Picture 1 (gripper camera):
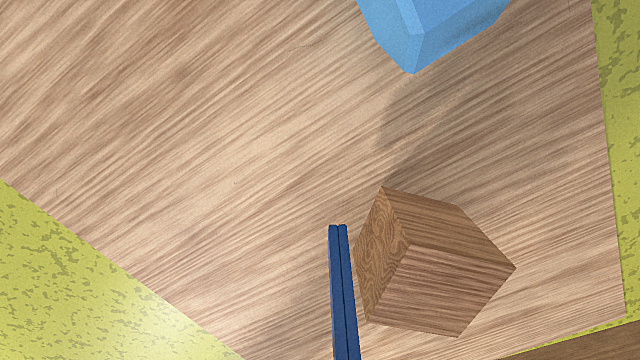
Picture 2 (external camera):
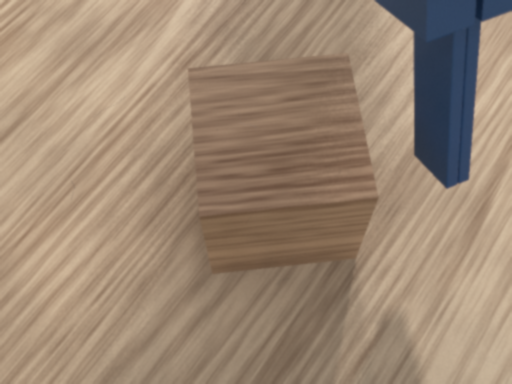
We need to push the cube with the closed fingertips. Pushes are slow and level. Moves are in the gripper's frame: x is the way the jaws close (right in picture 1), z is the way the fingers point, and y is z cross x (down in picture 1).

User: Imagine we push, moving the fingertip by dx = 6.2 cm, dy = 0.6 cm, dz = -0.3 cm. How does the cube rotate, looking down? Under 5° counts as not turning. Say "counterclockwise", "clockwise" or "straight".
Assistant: clockwise

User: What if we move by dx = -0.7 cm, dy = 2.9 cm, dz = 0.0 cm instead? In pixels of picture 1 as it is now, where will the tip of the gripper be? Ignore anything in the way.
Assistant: [323, 257]

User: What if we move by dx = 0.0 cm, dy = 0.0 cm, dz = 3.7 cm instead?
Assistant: [332, 179]
